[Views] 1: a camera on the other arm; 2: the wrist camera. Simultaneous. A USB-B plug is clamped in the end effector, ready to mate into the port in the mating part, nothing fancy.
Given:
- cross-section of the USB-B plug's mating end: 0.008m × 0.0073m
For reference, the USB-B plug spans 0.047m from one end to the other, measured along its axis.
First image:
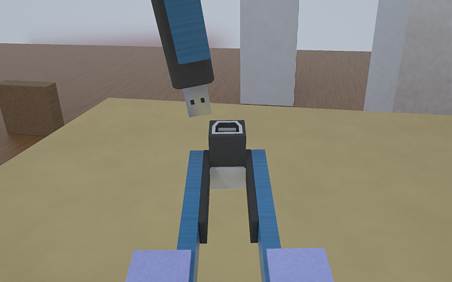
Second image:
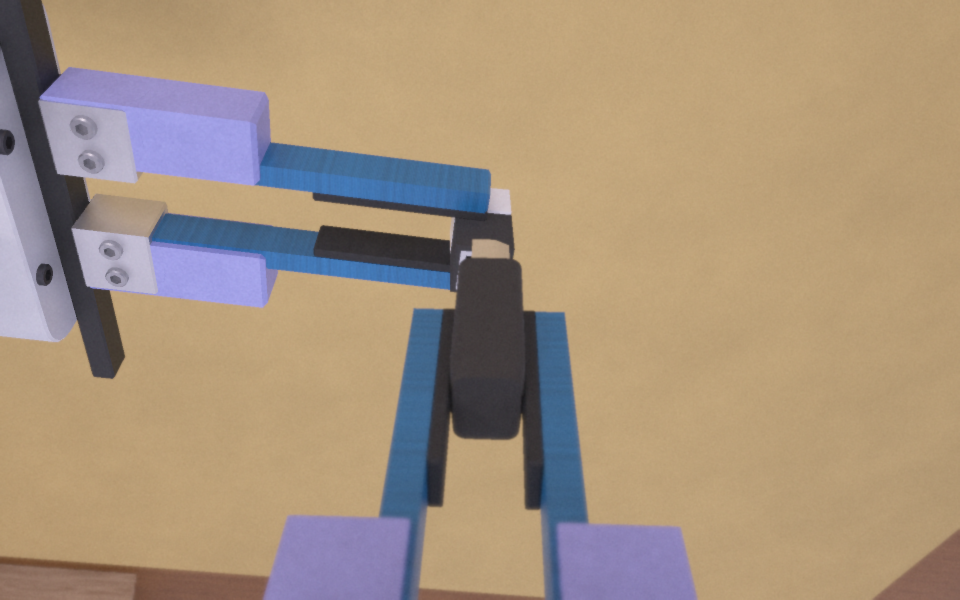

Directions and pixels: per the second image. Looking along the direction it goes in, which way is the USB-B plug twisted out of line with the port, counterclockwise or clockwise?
It's twisted 6° counterclockwise out of line.
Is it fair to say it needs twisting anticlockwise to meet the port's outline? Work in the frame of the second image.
No
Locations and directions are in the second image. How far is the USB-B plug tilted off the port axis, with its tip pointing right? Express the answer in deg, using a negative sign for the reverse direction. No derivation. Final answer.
2
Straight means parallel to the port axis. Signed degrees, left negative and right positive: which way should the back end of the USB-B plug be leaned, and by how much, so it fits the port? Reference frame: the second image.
+2°
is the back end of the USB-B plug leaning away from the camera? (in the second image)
no
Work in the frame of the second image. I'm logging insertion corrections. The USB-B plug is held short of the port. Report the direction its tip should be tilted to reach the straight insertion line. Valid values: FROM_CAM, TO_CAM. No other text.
TO_CAM
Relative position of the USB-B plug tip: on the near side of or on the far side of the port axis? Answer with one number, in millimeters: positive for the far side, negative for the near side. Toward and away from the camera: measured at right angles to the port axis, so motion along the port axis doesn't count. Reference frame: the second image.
-9.3
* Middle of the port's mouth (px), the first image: x=227, y=127
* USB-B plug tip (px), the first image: x=200, y=111
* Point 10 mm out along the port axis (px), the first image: x=226, y=101
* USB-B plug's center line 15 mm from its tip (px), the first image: x=191, y=71
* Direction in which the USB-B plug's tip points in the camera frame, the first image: [0.15, 0.83, 0.54]
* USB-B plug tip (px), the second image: x=490, y=256
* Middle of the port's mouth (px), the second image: x=481, y=272
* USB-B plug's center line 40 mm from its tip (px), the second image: x=487, y=381
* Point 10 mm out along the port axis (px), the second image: x=482, y=303
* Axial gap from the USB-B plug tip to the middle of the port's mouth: 6.4 mm
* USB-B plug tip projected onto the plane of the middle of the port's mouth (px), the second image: x=489, y=237
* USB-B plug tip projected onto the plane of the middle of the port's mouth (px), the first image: x=200, y=127
